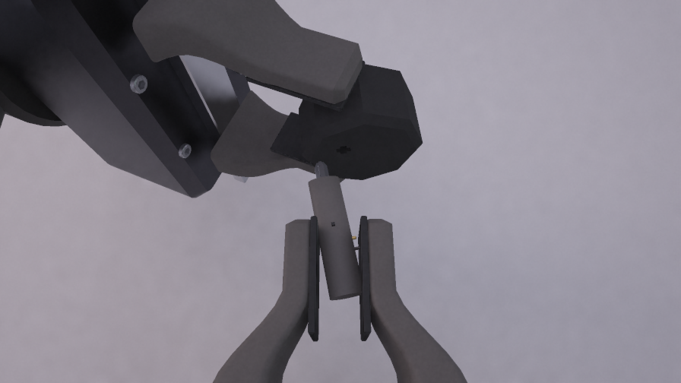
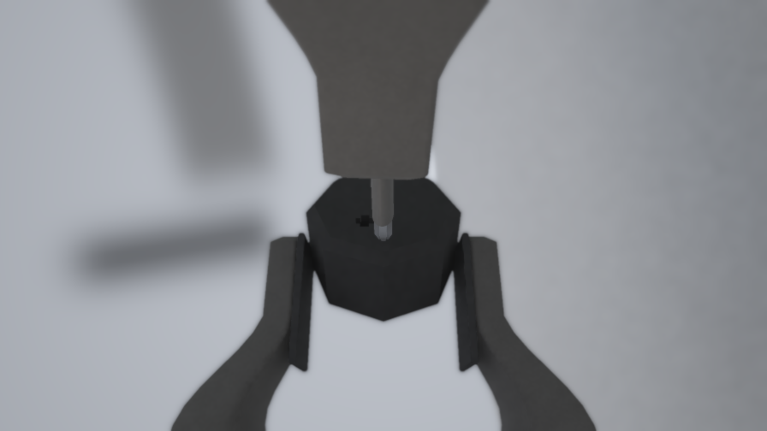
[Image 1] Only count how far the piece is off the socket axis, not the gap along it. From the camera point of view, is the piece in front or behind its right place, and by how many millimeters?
Behind, 4.0 mm

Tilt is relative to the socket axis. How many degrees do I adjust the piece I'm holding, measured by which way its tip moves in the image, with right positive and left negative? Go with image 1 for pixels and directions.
6°

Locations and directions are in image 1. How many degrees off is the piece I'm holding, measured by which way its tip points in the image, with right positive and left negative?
-6°

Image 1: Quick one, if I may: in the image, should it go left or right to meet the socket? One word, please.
right

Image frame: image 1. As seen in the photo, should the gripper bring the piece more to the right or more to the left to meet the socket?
It should bring it more to the right.

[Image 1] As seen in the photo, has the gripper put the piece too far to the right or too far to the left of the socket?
It has put it too far to the left.
